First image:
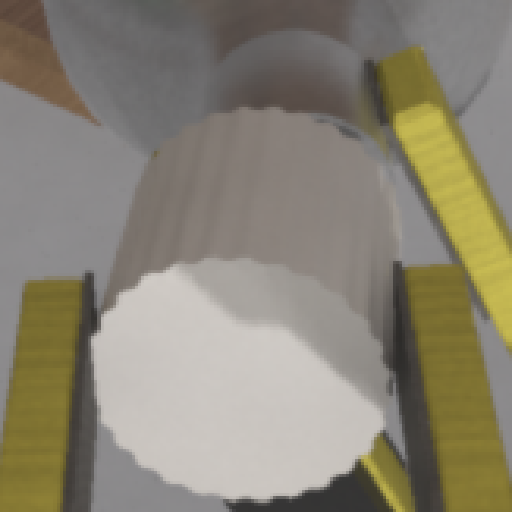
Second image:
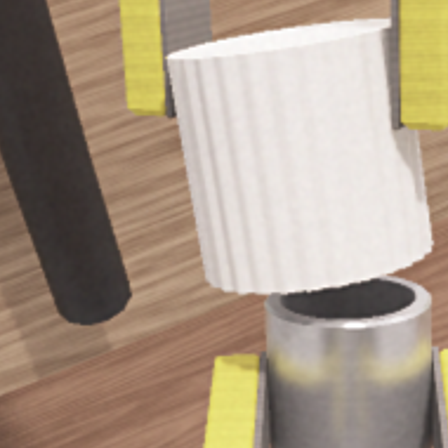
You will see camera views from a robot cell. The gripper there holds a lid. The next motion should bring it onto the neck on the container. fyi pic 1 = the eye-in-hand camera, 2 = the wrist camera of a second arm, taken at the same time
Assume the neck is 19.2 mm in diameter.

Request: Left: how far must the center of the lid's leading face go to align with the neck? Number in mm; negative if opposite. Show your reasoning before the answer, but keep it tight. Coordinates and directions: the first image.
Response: Leading end at x=265, y=224, neck at x=299, y=199
Gap along the axis ≈ 4.2 mm
Pushed straight on, it lands at x=264, y=201
Its miss has a component of 34.8 px left
Scale that way ≈ 10.12 px/mm
Offset = 34.8 / 10.12 = 3.4 mm
Answer: -3.4
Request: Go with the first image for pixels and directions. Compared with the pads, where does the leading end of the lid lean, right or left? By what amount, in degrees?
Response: Right, 7°
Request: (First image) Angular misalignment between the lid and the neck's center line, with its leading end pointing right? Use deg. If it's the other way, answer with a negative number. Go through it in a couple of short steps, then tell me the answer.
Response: Leading end at x=265, y=224
20 mm back along its center line: x=244, y=347
If it were straight, that would be at x=273, y=346
The difference has a component of 28.9 px left
At about 11.4 px/mm, that's 28.9 / 11.4 = 2.5 mm
Its back end leans asin(2.5 / 20) = 7° that way, so its leading end points right
Answer: 7
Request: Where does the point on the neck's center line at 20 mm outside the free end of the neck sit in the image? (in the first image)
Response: x=309, y=316
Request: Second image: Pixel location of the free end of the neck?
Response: x=347, y=297
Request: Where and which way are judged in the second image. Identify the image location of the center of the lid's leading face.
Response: x=318, y=259
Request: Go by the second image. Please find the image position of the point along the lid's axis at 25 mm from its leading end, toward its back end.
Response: x=285, y=40
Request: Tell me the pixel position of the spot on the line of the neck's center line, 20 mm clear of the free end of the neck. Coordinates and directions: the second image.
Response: x=343, y=124
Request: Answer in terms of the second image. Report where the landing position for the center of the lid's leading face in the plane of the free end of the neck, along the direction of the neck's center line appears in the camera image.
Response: x=320, y=294
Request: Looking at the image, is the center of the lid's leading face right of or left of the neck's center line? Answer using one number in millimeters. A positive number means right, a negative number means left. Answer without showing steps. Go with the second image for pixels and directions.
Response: -3.2
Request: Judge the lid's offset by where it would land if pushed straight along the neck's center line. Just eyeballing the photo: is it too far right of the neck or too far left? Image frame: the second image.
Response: It's too far left.
